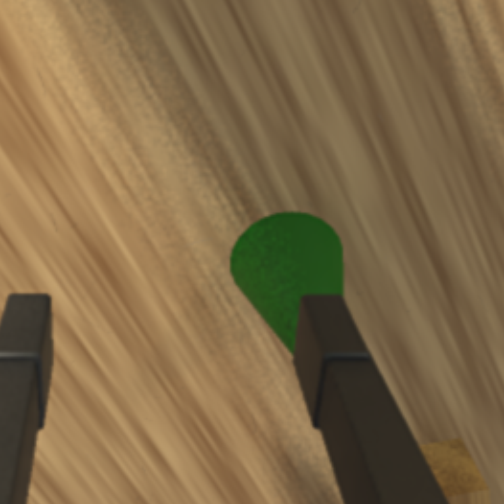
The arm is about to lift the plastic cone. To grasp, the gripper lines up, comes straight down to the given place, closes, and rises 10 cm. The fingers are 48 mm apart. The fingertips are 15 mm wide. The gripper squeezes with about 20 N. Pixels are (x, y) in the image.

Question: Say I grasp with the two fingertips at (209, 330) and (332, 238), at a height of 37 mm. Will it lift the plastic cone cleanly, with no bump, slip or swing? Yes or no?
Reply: No
